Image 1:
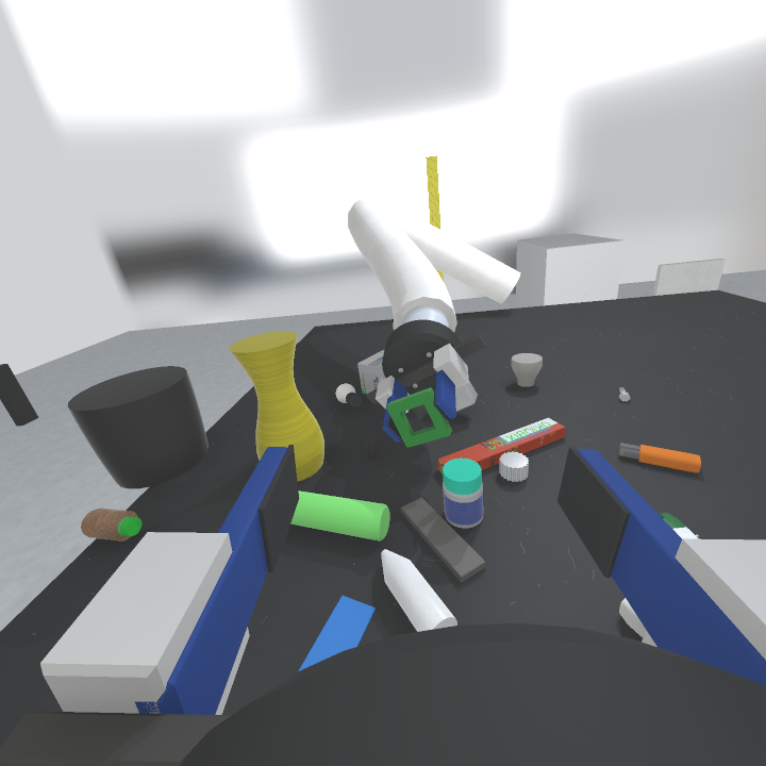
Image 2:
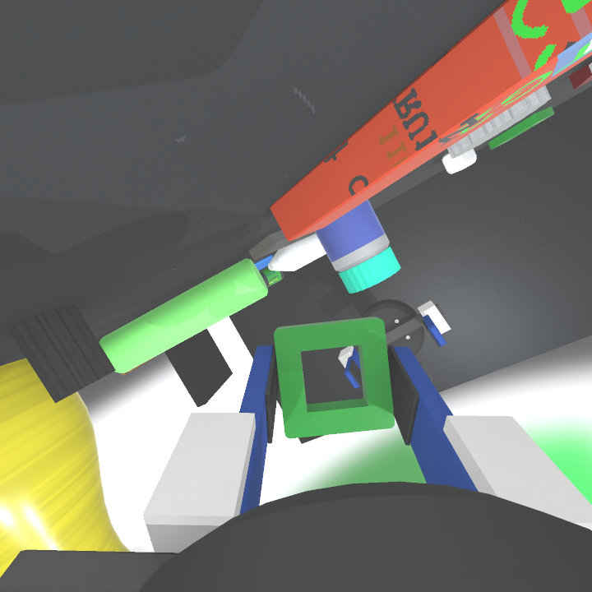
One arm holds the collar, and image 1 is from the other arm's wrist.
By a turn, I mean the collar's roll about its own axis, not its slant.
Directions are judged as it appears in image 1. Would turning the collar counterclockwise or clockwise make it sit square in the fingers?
Counterclockwise
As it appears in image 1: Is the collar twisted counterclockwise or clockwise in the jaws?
Clockwise
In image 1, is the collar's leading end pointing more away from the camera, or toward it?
Toward
